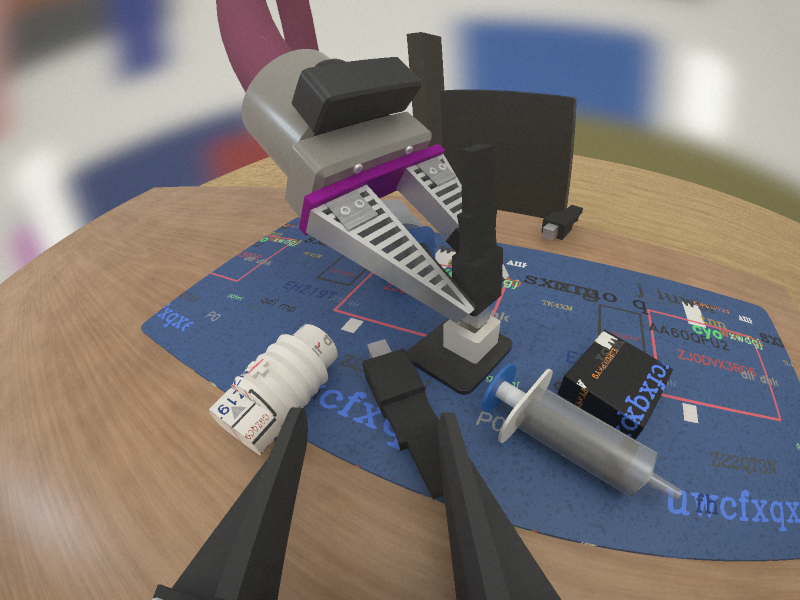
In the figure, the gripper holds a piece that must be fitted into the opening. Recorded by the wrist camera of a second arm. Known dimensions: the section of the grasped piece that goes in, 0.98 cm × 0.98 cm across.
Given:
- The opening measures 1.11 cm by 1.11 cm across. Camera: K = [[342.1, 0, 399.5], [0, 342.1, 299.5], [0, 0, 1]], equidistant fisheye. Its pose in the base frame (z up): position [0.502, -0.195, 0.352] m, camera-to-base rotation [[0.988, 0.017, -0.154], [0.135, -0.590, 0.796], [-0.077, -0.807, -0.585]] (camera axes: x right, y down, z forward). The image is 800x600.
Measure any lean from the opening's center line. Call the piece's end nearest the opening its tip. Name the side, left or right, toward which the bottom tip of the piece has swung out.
right

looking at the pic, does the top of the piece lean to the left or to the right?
left

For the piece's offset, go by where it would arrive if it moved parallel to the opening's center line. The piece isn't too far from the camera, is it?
No, it isn't.

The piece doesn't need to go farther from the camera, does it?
Yes, it does.

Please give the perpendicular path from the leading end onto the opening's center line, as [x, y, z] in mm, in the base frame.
[-1.7, 1.8, 0.0]

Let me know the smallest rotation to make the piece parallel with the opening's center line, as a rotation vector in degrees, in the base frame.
[-2, 2, 0]

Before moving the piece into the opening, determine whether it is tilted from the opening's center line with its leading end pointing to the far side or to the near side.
far side

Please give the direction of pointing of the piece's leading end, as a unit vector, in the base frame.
[0.03, 0.04, -1.00]

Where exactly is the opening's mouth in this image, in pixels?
(472, 323)

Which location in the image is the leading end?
(476, 320)

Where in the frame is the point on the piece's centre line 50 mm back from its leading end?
(478, 230)

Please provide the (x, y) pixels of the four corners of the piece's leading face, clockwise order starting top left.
(463, 320), (474, 311), (489, 319), (477, 328)

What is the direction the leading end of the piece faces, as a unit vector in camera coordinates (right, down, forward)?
[0.11, 0.78, 0.61]

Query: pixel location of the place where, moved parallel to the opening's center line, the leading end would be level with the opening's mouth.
(475, 325)
